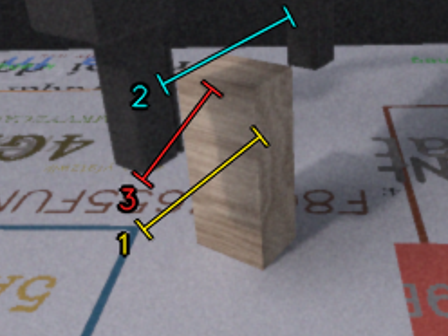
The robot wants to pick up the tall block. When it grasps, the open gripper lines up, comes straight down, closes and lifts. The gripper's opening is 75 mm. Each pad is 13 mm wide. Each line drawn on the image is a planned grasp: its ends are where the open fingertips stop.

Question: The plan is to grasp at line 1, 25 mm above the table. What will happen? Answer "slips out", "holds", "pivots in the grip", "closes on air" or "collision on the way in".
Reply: holds
